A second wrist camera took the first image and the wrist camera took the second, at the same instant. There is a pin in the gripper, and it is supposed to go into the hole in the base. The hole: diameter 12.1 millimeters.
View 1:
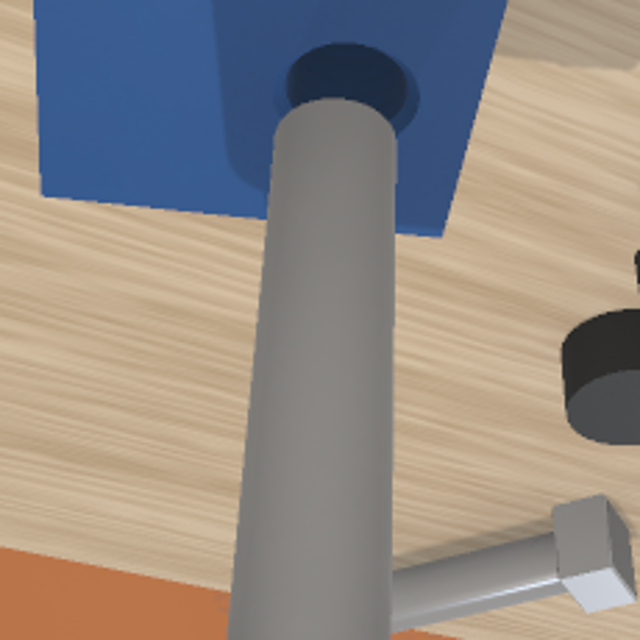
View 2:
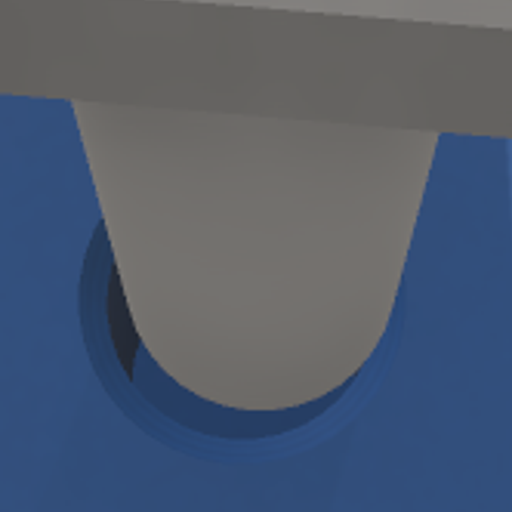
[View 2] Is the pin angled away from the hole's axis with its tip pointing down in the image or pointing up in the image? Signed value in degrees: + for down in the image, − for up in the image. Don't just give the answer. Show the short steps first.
Tip at [260, 272]
30 mm back along its center line: [260, 136]
If it were straight, that would be at [263, 141]
The difference has a component of 5.5 px up in the image
At about 29.53 px/mm, that's 5.5 / 29.53 = 0.2 mm
Its tail end leans asin(0.2 / 30) = 0° that way
Answer: 0
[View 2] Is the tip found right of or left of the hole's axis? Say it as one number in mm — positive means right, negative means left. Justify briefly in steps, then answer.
Tip at [260, 272], hole at [242, 297]
Gap along the axis ≈ 6.1 mm
Pushed straight in, it lands at [260, 292]
Its miss has a component of 17.7 px right
Scale that way ≈ 22.64 px/mm
Offset = 17.7 / 22.64 = 0.8 mm
Answer: 0.8
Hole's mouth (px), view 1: [346, 96]
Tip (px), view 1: [335, 142]
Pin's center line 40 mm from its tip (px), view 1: [315, 523]
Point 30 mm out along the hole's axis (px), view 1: [333, 345]
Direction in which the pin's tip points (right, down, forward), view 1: [-0.05, -0.72, 0.70]
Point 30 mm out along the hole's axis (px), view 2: [240, 179]
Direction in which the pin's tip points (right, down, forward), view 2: [0.00, 0.31, 0.95]
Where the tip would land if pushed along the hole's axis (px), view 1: [338, 98]
